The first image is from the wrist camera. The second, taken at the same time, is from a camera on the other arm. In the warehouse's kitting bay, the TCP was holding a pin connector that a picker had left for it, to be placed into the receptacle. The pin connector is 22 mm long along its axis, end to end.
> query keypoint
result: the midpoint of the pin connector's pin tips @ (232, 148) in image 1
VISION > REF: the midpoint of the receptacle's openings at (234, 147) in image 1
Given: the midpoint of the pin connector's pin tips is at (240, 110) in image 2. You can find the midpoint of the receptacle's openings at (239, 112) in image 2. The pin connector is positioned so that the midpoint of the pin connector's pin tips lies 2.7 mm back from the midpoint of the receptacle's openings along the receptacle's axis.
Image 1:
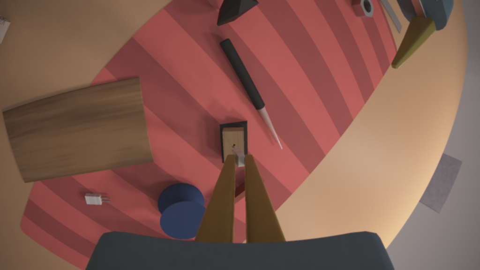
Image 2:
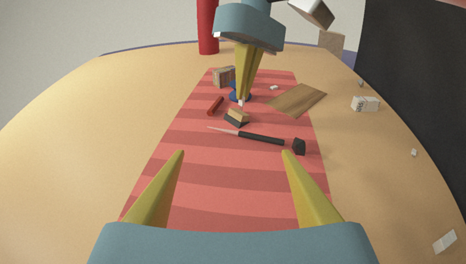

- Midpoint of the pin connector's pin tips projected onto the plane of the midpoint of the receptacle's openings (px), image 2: (240, 112)
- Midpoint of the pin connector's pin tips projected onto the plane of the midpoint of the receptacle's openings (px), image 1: (232, 147)
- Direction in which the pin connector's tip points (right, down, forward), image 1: [-0.28, -0.31, 0.91]
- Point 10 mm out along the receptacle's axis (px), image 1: (233, 152)
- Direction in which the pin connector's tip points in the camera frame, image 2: [-0.05, 0.81, 0.58]
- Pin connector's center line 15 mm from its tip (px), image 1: (238, 156)
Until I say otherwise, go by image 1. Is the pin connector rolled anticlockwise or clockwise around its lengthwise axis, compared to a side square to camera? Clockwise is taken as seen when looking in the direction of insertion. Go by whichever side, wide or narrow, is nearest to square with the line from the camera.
Clockwise
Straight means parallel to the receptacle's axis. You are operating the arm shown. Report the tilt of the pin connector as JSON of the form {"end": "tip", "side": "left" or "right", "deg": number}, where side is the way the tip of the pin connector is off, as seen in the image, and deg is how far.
{"end": "tip", "side": "left", "deg": 17}
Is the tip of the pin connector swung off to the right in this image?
No.
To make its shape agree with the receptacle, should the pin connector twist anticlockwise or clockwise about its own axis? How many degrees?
Can't tell exactly from this view: somewhere between 9 deg clockwise and 30 deg anticlockwise. I'd look again from closer, or from another side.
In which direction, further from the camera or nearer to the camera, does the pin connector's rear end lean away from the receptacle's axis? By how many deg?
2 deg nearer
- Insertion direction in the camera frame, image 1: [0.00, -0.33, 0.94]
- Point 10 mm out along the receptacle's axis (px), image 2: (241, 105)
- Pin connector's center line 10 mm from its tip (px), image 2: (241, 104)
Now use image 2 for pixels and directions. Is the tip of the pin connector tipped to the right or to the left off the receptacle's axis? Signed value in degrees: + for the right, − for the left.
10
